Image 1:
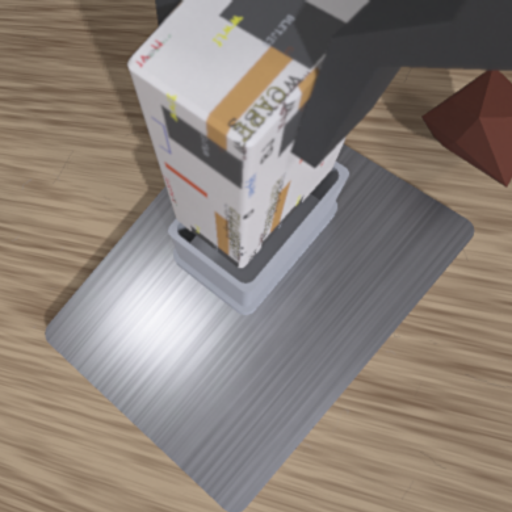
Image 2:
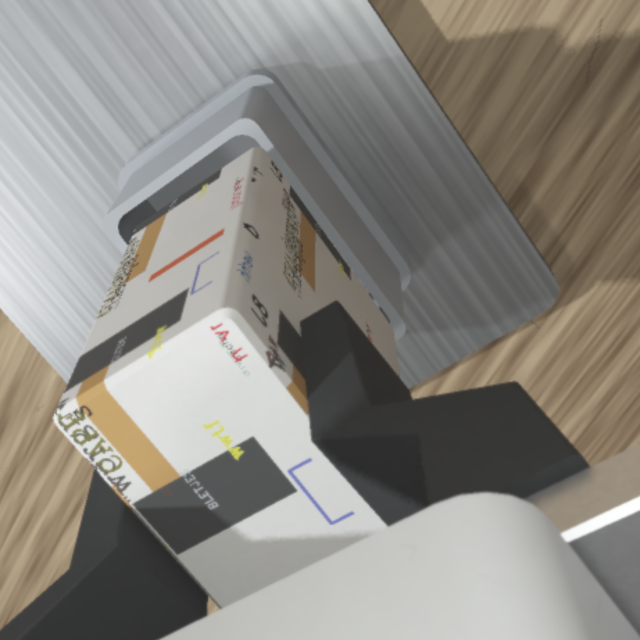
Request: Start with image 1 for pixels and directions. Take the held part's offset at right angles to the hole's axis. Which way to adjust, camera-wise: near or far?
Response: Near.
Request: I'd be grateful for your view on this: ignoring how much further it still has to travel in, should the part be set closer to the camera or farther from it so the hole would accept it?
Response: closer
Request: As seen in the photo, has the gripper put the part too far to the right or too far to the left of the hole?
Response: It has put it too far to the left.
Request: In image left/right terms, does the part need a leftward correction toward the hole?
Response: No
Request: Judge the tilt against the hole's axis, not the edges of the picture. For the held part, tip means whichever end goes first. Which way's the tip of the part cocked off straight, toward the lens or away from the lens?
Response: Toward
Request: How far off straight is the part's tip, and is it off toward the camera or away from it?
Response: 2°, toward the camera
